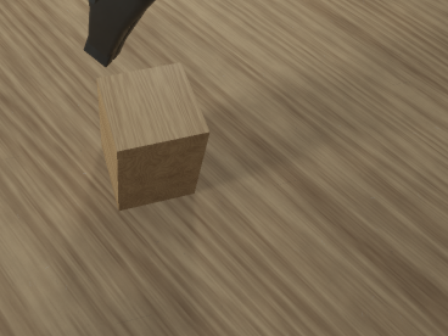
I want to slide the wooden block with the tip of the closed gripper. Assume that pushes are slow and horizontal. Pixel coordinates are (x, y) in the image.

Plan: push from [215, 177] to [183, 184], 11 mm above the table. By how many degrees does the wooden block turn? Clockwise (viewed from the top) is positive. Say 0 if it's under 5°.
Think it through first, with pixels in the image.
In the image, it goes mostly left.
The center of mass is at [148, 139]. Projected to the push's height, it's at [147, 162].
The push's line passes below the center of mass.
Pushing left, below the center of mass, turns it clockwise.
Answer: 17
